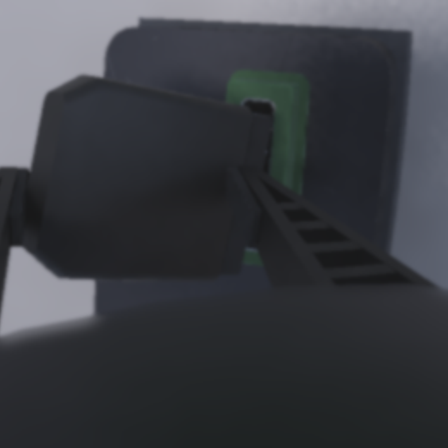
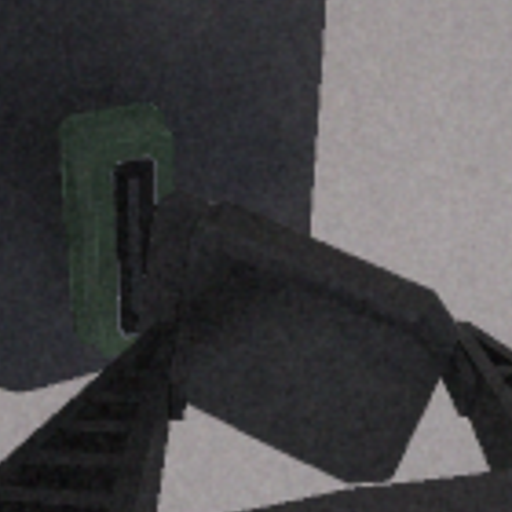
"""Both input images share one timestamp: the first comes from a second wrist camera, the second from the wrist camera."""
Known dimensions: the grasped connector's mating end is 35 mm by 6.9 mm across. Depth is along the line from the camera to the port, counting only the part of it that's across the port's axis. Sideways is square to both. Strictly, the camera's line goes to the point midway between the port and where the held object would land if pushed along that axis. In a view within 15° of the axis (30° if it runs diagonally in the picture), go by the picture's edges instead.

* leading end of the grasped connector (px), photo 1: (247,194)
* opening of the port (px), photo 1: (252,176)
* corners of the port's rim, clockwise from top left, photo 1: (242,99), (274,101), (261,250), (231,245)
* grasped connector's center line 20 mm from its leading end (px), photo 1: (172,187)
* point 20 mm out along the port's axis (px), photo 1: (225,195)
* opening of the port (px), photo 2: (136,251)
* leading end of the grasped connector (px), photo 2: (153,281)
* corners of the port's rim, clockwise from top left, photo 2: (113,164), (154,156), (158,327), (122,337)
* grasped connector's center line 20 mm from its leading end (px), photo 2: (259,333)
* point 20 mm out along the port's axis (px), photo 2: (187,305)
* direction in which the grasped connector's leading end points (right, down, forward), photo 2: [-0.88, -0.38, 0.29]
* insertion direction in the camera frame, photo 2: [-0.52, -0.37, 0.77]
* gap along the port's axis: 12.4 mm
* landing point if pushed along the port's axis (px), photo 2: (123,248)
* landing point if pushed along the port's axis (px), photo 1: (262,182)
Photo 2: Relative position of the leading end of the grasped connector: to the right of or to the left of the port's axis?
left
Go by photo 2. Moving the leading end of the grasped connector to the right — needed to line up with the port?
yes
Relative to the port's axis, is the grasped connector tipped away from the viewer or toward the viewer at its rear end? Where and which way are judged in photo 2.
away
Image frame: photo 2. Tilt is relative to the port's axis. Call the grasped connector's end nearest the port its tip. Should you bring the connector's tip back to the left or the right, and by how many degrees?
The right, 19.5°
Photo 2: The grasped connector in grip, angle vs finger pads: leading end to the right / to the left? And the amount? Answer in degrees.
61.5° left
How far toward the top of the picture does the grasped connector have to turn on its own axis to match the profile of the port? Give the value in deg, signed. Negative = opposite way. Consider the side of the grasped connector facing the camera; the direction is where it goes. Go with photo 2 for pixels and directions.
-1.3
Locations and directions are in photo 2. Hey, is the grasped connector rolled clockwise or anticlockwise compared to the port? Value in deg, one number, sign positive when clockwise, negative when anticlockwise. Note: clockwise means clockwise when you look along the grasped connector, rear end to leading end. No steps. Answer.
1.3
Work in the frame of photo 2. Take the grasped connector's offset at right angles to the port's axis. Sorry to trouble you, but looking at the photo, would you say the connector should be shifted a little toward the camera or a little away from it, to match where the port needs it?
away
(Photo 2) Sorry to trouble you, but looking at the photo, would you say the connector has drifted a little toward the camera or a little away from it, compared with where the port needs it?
toward
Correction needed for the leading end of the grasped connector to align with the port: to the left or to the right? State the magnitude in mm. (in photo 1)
2.5 mm left
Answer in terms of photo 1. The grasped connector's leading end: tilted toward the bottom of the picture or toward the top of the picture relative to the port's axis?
down
